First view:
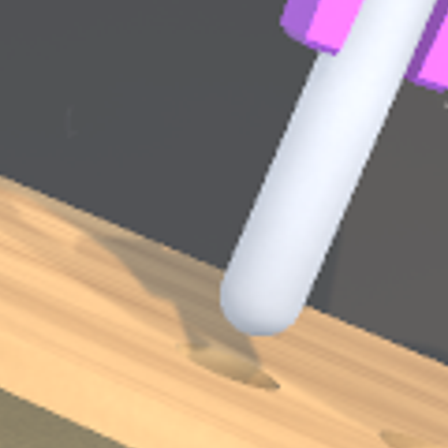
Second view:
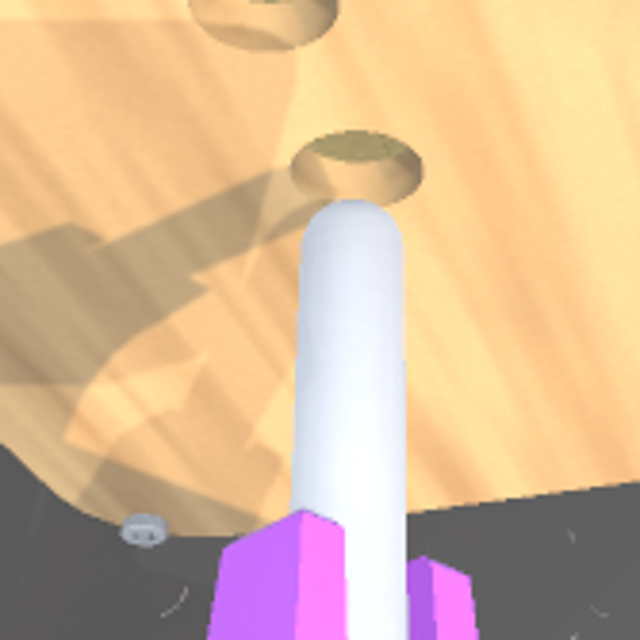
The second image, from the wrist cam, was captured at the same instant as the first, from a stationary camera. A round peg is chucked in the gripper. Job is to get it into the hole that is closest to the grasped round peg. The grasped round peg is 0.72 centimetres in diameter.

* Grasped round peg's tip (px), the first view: [245, 332]
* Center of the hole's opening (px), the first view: [227, 366]
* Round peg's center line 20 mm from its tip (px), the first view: [336, 121]
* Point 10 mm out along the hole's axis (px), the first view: [271, 263]
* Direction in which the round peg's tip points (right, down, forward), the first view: [-0.32, 0.91, 0.27]
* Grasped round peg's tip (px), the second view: [353, 208]
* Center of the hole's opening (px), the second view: [357, 171]
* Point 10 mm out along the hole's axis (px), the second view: [355, 289]
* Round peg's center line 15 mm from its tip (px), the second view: [350, 398]
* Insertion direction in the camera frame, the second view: [0.00, -0.76, 0.65]
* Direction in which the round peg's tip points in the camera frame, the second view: [0.00, -0.76, 0.65]
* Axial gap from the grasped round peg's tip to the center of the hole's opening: 3.4 mm
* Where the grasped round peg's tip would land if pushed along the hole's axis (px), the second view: [353, 169]
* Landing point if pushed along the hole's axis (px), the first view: [230, 367]
